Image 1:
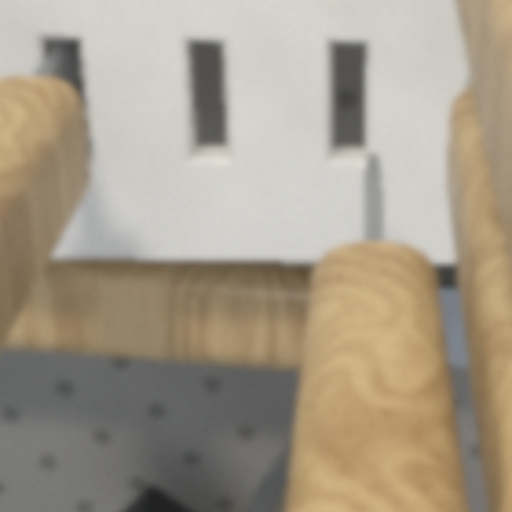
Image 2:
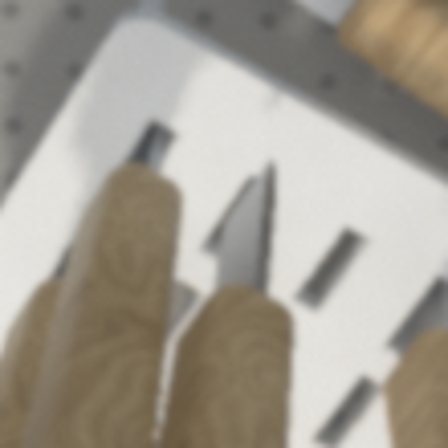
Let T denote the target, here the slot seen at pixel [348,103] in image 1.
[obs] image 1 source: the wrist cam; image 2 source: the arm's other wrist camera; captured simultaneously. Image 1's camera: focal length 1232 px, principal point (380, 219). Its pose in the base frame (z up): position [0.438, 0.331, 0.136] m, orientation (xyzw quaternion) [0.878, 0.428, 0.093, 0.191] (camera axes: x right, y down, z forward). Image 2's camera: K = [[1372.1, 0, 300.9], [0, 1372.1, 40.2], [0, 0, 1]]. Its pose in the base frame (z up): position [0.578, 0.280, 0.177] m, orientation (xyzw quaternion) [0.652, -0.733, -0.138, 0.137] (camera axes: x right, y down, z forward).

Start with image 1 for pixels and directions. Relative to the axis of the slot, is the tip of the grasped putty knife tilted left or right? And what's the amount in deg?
0°

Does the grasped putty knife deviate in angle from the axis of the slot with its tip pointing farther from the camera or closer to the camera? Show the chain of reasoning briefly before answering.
If it were straight, the grasped putty knife would be seen about 24° from end-on
It's seen about 19° from end-on
Its back end leans 24 - 19 = 5° closer to the camera, so its tip points farther from the camera
So: farther

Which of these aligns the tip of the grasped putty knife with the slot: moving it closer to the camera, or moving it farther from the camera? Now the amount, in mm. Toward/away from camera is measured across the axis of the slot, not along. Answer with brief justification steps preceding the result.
Image 1: tip at (373, 202), slot at (348, 103)
Image 2: tip at (251, 191), slot at (237, 218)
Let g be the gap along the axis, d the offset away from image 1's camera, and s the offset to the right in image 1
s ≈ 3.5 mm
In image 1 it looks 11.4 mm out along the axis: 0.33 g + 0.94 d - 0.03 s = 11.4
In image 2 it looks -4.1 mm out along the axis: 0.5 g - 0.74 d - 0.45 s = -4.1
Solving: g = 8.6 mm, d = 9.2 mm
So: closer, 9.2 mm

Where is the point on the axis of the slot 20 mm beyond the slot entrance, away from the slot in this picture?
(343, 165)

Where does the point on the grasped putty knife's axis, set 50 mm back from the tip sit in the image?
(375, 405)

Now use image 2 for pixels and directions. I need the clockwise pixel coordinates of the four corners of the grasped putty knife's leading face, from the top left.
(269, 159), (275, 162), (233, 222), (227, 219)

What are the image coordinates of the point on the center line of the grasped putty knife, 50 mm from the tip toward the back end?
(223, 431)

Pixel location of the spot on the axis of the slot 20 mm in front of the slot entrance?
(234, 290)

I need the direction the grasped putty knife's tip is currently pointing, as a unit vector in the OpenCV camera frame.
[0.03, -0.44, 0.90]

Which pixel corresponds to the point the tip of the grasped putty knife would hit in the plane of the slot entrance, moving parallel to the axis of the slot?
(251, 163)

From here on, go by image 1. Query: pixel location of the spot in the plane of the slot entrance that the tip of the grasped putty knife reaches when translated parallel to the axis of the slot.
(373, 174)

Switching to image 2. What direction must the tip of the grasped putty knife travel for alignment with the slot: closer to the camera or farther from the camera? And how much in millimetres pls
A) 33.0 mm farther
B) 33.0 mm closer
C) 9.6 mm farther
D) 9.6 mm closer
C

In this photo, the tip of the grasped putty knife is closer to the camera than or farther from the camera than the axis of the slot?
closer

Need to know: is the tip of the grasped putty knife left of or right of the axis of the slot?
right

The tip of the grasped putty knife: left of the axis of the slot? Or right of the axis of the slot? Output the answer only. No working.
right

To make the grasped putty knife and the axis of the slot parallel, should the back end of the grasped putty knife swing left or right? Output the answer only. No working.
right

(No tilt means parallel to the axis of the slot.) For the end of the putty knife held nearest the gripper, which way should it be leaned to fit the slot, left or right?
right
